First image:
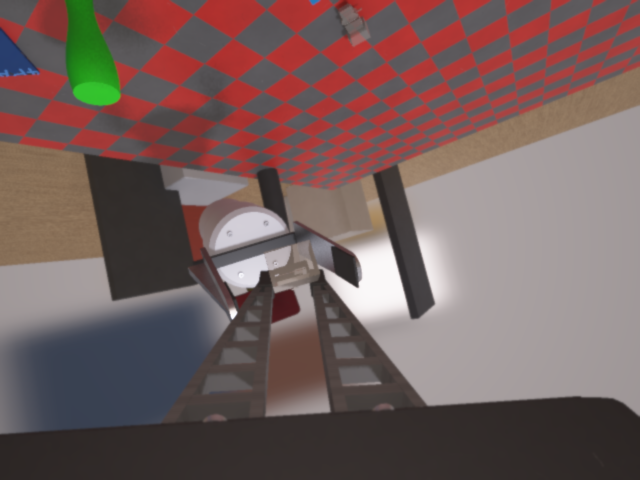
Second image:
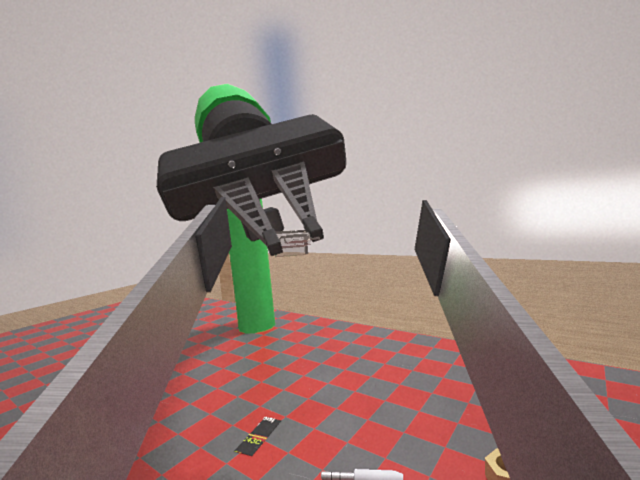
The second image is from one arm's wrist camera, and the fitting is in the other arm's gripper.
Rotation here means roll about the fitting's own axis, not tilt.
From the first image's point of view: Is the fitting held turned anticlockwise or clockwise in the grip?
Anticlockwise
